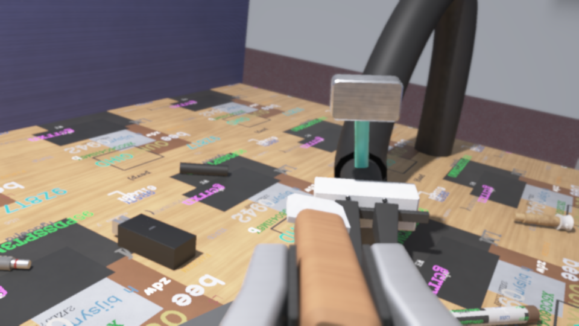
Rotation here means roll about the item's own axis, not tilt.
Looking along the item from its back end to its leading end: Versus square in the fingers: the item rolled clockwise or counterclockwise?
clockwise

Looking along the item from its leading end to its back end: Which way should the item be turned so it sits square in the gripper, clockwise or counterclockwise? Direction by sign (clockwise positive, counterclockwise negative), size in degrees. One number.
11

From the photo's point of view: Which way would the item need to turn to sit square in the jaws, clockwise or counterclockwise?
counterclockwise
